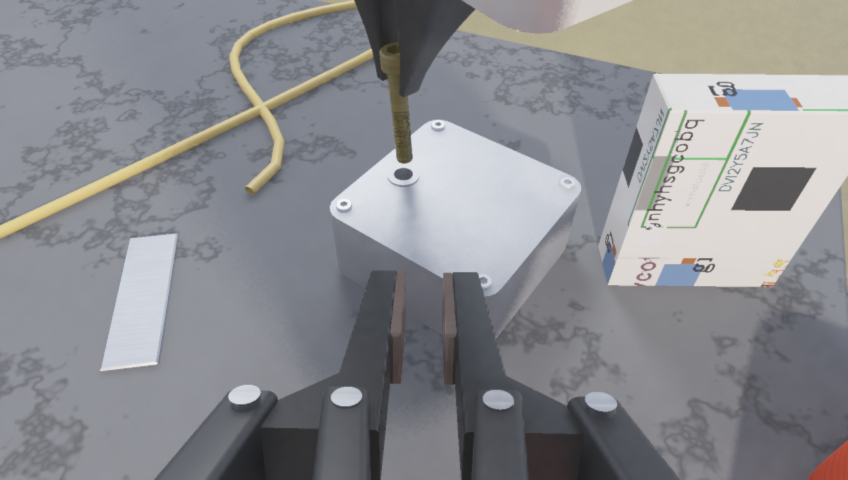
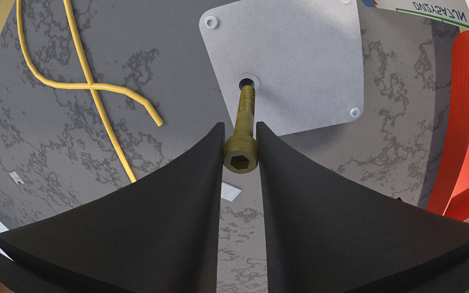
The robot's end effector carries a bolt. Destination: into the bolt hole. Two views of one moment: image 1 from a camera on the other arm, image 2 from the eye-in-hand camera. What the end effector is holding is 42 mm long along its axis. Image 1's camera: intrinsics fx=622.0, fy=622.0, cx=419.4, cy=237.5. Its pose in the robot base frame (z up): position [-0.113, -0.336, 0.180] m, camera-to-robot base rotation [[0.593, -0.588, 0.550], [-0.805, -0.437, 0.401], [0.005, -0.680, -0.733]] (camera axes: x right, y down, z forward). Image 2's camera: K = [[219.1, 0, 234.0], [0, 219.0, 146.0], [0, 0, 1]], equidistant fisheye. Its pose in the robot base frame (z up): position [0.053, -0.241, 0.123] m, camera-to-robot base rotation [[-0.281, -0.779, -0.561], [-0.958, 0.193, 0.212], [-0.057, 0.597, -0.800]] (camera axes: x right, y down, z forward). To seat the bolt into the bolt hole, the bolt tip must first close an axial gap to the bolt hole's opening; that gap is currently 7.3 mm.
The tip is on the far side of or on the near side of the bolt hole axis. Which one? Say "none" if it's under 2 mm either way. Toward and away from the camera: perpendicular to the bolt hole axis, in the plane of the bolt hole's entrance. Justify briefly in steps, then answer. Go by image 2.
Image 2: tip at (248, 91), bolt hole at (246, 85)
Image 1: tip at (404, 158), bolt hole at (403, 174)
Let g be the gap along the axis, d the offset away from image 2's camera, and s the offset to the right in image 2
s ≈ 0.6 mm
In image 2 it looks 2.3 mm out along the axis: 0.35 g + 0.94 d - 0.01 s = 2.3
In image 1 it looks 5.3 mm out along the axis: 0.75 g - 0.39 d - 0.53 s = 5.3
Solving: g = 7.3 mm, d = -0.3 mm
So: none
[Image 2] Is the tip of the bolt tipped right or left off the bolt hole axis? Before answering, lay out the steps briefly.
Tip at (248, 91)
30 mm back along its center line: (243, 133)
If it were straight, that would be at (247, 130)
The difference has a component of 4.5 px left
At about 3.4 px/mm, that's 4.5 / 3.4 = 1.3 mm
Its tail end leans asin(1.3 / 30) = 2° that way, so its tip points right
So: Right
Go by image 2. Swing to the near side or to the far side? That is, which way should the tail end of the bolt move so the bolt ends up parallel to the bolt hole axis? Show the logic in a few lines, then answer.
If it were straight, the bolt would be seen about 22° from end-on
It's seen about 25° from end-on
Its tail end leans 25 - 22 = 3° to the far side, so its tip points to the near side
So: Near side
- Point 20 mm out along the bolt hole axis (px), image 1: (402, 129)
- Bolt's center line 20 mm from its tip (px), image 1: (400, 111)
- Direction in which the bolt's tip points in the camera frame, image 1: [0.06, 0.69, 0.73]
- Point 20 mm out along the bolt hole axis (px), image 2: (246, 105)
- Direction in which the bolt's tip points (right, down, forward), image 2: [0.10, -0.63, 0.77]
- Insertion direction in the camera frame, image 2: [0.06, -0.60, 0.80]
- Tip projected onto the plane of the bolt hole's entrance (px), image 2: (248, 85)
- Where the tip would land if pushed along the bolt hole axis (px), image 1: (405, 174)
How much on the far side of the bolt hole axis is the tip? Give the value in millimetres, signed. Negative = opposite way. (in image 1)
-0.3
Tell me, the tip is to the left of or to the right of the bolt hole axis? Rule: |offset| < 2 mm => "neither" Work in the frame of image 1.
neither
